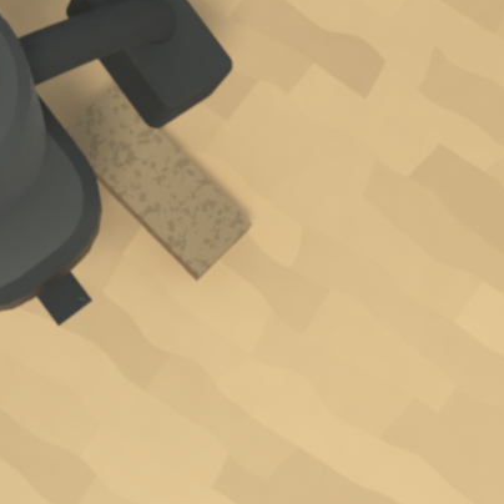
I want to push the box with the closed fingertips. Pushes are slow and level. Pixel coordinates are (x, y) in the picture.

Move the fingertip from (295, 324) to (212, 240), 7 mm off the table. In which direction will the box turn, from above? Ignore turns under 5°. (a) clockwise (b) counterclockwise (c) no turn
c
